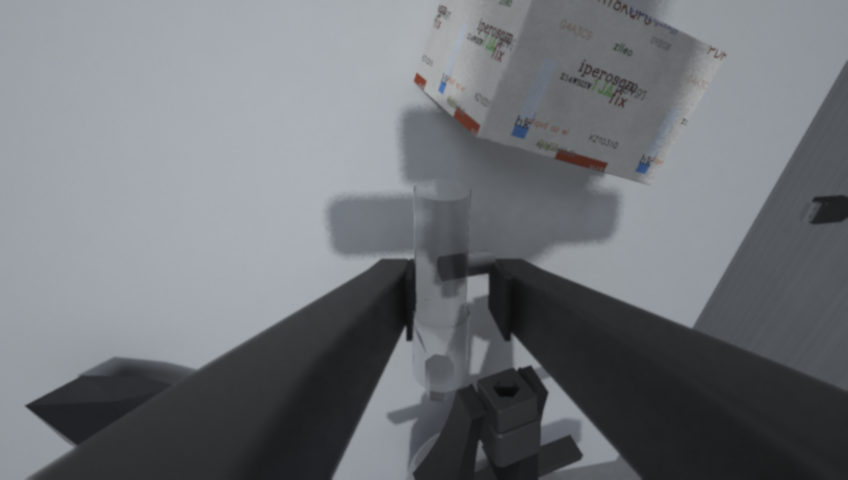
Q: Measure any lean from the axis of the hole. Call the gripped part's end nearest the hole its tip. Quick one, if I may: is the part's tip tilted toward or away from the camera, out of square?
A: Toward

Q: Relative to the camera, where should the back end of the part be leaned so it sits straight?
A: Toward the camera

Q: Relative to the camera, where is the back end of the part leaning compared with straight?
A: Away from the camera

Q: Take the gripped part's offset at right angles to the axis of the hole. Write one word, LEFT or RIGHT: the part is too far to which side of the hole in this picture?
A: LEFT

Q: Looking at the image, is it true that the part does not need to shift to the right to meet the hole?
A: No

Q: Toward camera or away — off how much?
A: 11.0 mm toward the camera.

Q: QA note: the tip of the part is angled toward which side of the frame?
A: Left
